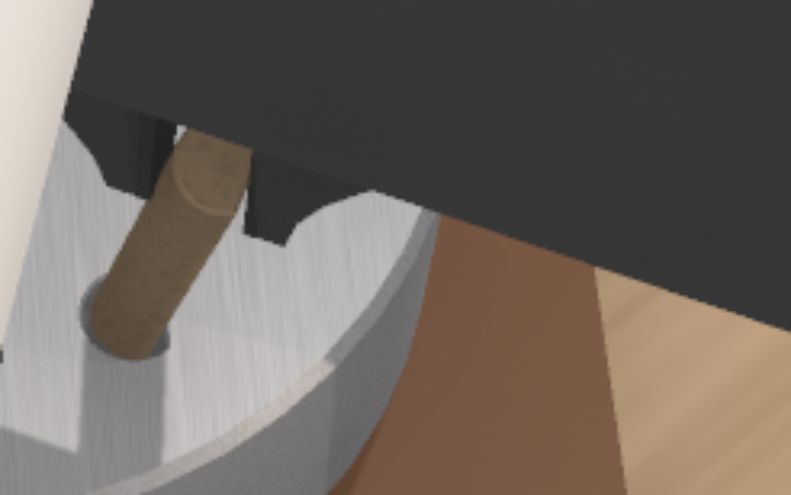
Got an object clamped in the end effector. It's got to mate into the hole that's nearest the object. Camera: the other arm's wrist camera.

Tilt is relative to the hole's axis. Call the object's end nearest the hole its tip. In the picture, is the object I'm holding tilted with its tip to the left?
Yes

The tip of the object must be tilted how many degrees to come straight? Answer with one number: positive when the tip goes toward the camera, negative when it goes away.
+15°

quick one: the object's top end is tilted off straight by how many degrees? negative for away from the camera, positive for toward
+15°

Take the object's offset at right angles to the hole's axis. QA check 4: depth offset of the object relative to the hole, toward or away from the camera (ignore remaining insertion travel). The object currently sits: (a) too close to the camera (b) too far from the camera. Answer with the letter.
a

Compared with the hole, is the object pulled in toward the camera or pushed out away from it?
Pulled in

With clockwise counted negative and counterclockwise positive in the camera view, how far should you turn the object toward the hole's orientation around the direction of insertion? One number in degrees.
+25°

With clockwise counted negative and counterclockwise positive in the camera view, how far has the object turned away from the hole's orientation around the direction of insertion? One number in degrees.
-25°
